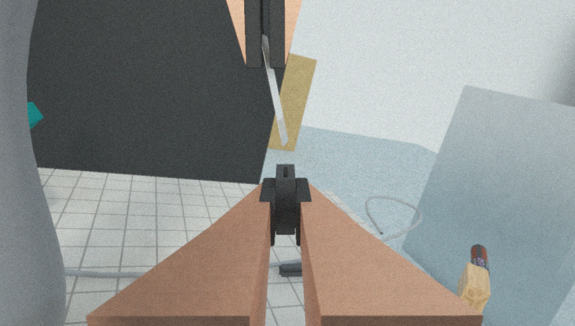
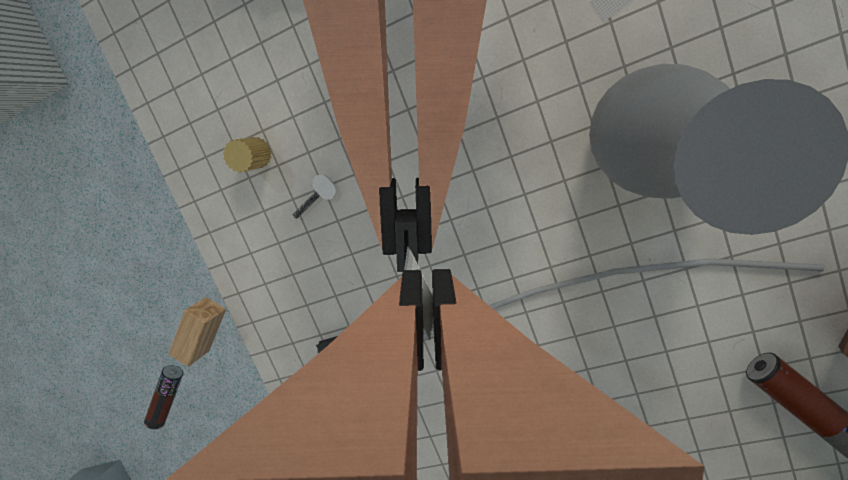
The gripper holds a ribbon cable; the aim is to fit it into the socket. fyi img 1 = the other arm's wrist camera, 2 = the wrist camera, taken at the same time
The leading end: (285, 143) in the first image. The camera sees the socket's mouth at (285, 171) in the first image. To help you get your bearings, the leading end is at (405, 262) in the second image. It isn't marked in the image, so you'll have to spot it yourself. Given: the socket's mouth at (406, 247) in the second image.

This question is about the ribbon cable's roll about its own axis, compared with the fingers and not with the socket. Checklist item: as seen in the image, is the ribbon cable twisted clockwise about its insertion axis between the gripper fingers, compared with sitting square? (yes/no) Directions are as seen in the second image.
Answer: Yes
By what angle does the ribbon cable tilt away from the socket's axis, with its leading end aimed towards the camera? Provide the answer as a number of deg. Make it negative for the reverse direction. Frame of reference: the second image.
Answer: 4
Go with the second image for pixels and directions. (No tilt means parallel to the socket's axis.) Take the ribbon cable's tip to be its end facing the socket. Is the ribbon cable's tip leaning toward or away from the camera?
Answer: It's leaning toward the camera.
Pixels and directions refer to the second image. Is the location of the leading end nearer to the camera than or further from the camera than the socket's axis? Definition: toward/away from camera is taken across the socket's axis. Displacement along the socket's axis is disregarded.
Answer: Further
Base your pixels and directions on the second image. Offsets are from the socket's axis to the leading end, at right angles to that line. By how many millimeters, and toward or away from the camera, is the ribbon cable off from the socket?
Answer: 2 mm away from the camera.
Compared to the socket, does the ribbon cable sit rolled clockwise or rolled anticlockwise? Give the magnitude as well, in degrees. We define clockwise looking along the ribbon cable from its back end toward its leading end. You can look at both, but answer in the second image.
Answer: 10° clockwise
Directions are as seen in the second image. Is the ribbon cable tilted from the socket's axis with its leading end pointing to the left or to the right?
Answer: Left
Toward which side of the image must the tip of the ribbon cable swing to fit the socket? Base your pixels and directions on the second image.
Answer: Right
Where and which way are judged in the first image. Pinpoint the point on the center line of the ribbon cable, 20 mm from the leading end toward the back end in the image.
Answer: (275, 93)
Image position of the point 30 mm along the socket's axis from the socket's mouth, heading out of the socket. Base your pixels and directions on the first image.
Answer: (285, 96)
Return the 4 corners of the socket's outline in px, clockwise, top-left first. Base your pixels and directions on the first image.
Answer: (283, 166), (287, 166), (287, 176), (283, 176)
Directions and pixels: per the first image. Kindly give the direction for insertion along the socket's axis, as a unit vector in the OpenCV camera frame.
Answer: [0.00, 0.95, 0.31]
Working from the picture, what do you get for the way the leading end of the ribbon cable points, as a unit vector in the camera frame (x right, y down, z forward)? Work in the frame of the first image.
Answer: [0.20, 0.96, 0.21]
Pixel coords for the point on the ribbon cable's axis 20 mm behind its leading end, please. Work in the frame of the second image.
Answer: (417, 286)
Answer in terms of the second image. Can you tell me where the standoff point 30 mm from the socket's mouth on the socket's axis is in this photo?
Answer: (403, 274)
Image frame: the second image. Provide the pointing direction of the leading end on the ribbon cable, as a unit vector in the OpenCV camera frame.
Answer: [-0.21, -0.34, 0.92]
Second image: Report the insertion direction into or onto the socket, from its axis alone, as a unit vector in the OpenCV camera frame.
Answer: [0.00, -0.26, 0.96]
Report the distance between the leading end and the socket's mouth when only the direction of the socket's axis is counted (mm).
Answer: 11
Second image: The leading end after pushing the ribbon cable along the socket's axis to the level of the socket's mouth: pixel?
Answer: (406, 252)
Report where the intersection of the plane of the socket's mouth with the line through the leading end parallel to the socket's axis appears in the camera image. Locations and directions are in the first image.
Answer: (285, 169)
